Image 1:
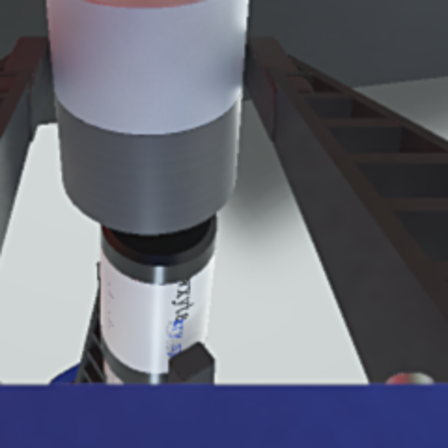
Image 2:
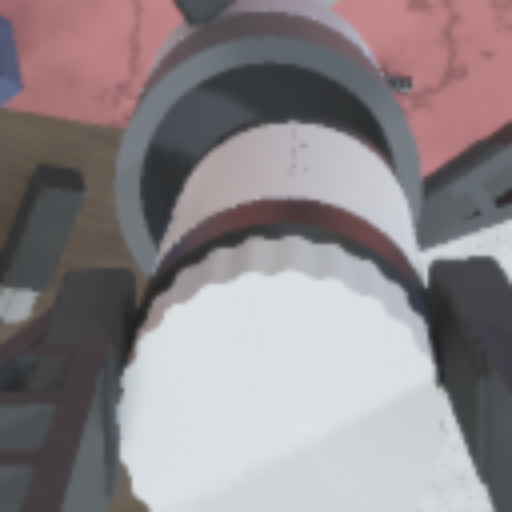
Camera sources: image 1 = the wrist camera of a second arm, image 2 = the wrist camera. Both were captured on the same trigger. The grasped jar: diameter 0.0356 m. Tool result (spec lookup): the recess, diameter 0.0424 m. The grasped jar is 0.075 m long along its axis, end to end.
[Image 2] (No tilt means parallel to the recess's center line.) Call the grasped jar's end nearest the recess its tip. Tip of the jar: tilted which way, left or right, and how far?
2.9° to the right
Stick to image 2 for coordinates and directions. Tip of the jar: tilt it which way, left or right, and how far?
2.9° to the left
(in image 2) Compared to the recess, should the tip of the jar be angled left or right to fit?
Left.
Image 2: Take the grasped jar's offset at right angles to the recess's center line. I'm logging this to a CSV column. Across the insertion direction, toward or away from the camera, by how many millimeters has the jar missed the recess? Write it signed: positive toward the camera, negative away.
-1.6
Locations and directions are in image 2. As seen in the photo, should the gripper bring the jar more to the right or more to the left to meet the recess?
It should bring it more to the left.
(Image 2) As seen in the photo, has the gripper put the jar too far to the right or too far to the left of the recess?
It has put it too far to the right.
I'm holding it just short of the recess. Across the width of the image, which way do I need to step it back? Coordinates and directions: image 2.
To the left.
